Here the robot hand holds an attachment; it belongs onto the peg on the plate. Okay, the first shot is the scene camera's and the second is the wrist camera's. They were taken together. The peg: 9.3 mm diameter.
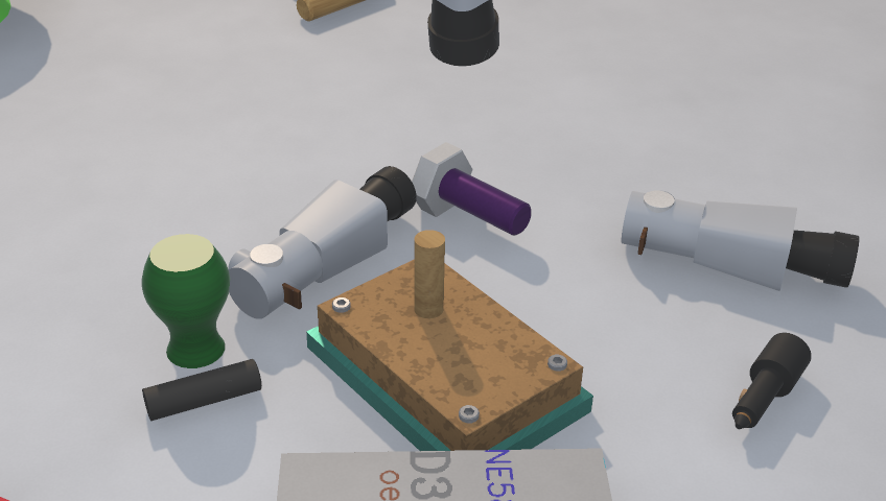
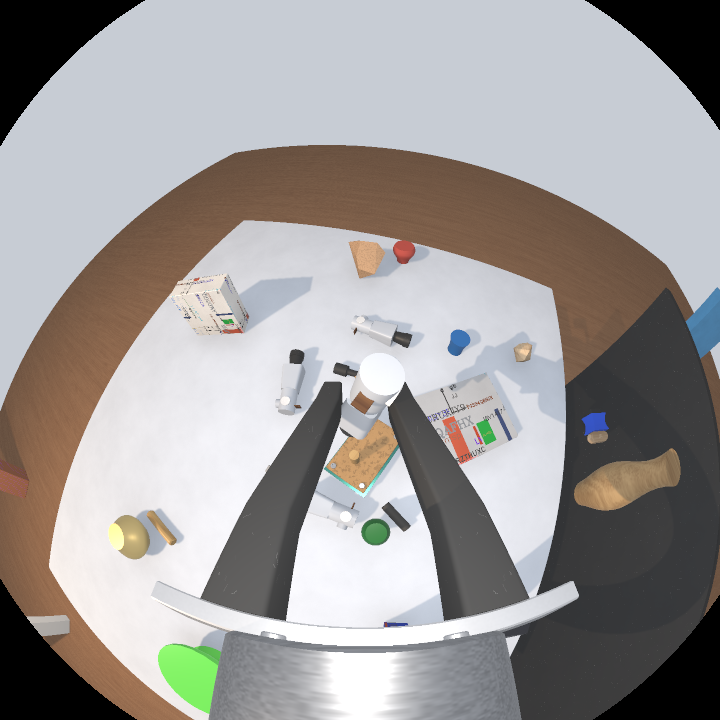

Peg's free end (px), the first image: (429, 238)
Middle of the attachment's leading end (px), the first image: (464, 44)
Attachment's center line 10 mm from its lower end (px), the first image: (462, 13)
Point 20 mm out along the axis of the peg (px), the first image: (430, 183)
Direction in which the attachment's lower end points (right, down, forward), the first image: [0.06, 0.67, 0.74]
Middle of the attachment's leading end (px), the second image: (352, 424)
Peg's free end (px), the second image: (354, 454)
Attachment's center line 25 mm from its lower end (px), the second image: (359, 413)
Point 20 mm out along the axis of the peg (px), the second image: (353, 450)
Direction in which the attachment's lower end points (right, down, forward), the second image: [-0.20, 0.48, 0.86]
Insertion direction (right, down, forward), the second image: [0.00, 0.51, 0.86]
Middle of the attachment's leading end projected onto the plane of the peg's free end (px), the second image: (355, 445)
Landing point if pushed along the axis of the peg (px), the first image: (458, 246)

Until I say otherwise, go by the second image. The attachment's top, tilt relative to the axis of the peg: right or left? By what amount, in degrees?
12° right

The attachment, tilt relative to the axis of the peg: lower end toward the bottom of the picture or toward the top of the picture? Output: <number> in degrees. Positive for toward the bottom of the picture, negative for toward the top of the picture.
-1

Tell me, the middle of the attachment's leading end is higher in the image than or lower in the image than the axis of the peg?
Higher

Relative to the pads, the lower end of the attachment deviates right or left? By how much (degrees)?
12° left

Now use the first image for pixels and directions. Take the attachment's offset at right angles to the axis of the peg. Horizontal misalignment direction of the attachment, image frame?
right

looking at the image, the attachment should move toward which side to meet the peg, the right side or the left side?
the left side

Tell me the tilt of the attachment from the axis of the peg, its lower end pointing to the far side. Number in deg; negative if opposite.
11
